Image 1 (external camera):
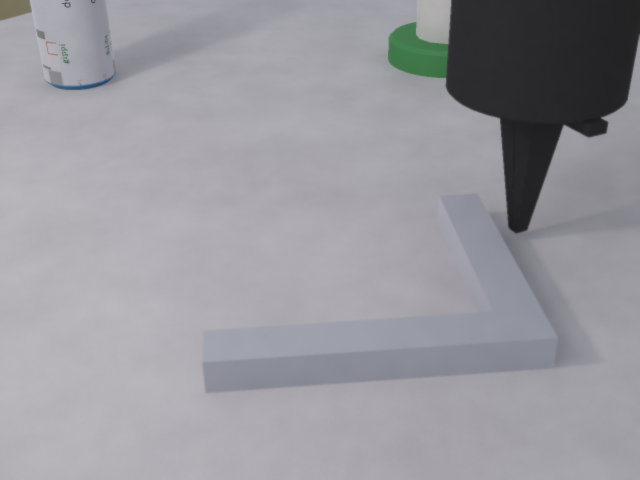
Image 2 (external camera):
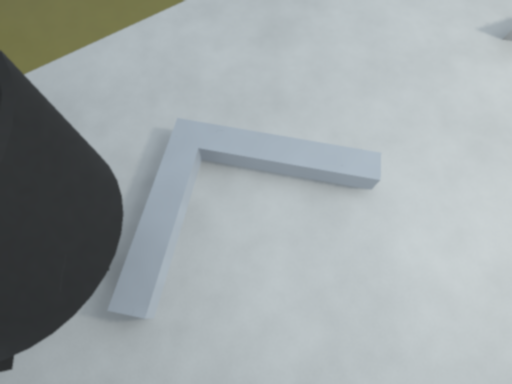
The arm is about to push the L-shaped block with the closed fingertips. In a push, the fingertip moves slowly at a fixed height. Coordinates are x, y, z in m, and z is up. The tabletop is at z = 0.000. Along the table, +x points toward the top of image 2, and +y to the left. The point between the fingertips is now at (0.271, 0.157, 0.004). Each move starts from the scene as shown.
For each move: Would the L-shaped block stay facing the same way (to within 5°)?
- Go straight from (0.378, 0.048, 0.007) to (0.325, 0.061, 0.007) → No
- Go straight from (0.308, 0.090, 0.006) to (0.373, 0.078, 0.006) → Yes
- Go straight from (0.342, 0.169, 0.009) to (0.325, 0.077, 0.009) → Yes
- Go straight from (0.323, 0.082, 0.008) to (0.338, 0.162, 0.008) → Yes
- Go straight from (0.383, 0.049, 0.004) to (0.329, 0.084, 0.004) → Yes
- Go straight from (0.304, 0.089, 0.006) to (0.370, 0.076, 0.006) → Yes
